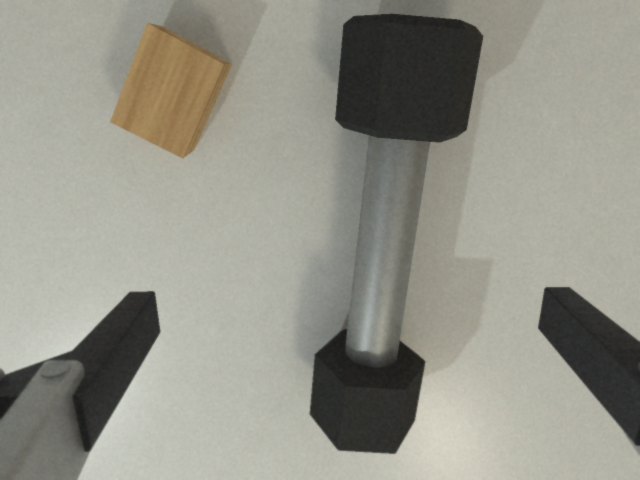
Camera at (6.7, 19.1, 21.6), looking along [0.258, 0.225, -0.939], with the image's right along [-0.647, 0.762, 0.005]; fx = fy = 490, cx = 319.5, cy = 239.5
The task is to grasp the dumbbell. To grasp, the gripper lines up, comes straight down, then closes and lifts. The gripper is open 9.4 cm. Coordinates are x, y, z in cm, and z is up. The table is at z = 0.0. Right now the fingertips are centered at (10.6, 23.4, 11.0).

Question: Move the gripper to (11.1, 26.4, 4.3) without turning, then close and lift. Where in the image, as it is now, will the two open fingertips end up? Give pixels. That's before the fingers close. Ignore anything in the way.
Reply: (267, 283) and (508, 281)

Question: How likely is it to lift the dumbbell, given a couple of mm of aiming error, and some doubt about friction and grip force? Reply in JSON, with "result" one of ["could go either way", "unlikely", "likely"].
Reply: {"result": "unlikely"}

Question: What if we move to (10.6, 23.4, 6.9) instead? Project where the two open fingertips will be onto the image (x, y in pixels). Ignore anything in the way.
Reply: (194, 252) and (486, 249)

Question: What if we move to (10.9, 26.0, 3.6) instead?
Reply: (263, 264) and (498, 262)

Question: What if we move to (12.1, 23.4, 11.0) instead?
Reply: (125, 352) and (496, 348)

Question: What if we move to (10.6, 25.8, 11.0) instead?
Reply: (236, 366) and (602, 362)

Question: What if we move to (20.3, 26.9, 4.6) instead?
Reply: (143, 438) and (360, 435)

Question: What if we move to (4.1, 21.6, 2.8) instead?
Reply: (286, 50) and (548, 47)

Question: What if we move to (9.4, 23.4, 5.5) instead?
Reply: (226, 211) and (500, 208)
